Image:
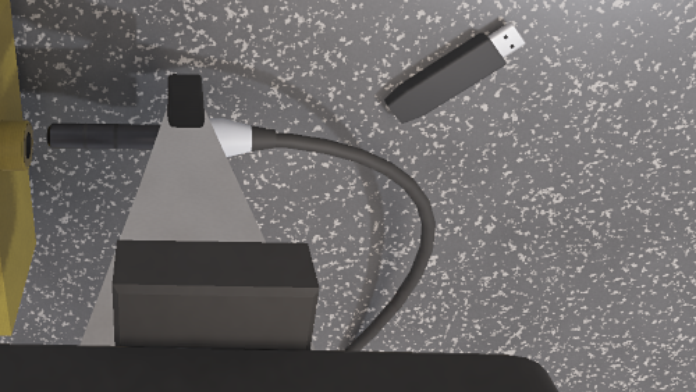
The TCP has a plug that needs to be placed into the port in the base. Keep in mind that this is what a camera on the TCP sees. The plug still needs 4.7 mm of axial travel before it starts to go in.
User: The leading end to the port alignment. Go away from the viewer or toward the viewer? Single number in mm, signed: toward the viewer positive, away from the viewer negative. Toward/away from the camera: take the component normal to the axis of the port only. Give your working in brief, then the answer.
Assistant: Leading end at (48, 135), port at (28, 145)
Gap along the axis ≈ 4.7 mm
Pushed straight in, it lands at (29, 135)
Its miss has a component of 1.1 px away from the viewer
Scale that way ≈ 0.85 px/mm
Offset = 1.1 / 0.85 = 1.3 mm
Final answer: 1.3
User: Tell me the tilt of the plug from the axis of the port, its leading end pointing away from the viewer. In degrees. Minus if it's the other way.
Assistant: 0
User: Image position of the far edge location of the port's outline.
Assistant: (31, 145)
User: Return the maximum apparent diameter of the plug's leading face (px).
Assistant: 18 px
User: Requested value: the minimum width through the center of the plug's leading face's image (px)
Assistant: 3 px
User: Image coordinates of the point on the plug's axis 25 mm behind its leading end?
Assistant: (148, 137)
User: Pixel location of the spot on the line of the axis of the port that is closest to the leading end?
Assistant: (47, 145)
